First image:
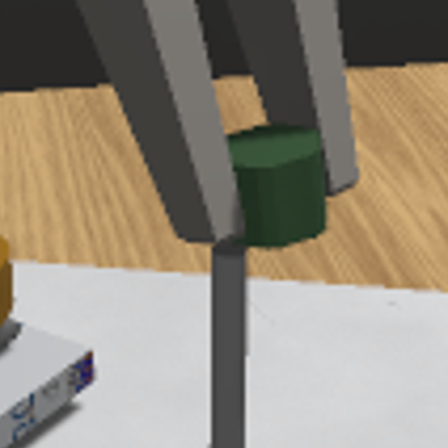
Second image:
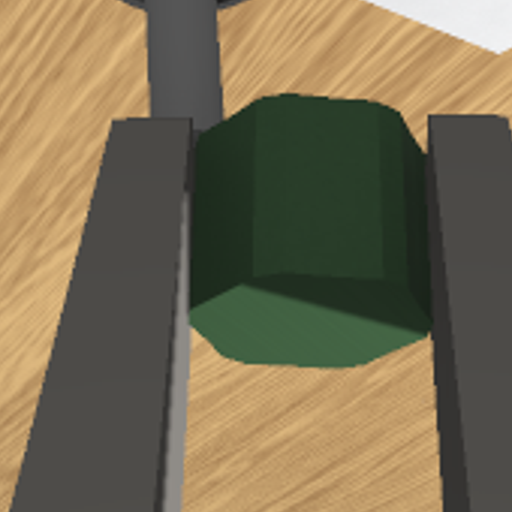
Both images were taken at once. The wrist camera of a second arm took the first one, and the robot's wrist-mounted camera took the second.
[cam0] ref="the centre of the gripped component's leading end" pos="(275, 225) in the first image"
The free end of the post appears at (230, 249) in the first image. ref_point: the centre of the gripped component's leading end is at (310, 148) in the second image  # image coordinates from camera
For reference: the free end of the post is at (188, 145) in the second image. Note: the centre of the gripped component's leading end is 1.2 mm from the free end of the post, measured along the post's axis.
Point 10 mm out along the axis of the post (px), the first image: (230, 191)
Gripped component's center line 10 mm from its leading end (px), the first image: (269, 168)
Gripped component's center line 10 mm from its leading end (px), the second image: (311, 270)
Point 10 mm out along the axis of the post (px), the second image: (195, 272)
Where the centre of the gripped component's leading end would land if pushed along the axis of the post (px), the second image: (309, 133)
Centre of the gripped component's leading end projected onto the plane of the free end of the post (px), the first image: (275, 232)
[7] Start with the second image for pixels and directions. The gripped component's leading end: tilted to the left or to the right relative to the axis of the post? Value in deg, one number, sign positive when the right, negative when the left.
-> 5
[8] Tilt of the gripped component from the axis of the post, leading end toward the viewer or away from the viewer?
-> Away
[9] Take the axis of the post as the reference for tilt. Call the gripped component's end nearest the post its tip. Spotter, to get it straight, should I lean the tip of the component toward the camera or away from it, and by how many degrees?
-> Toward the camera, 6°
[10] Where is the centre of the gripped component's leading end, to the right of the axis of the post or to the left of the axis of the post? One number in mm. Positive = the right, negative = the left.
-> 9
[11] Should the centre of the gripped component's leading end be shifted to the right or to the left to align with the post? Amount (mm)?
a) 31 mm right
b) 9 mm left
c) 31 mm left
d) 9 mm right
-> b
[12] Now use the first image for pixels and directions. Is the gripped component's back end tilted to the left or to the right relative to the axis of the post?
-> Left
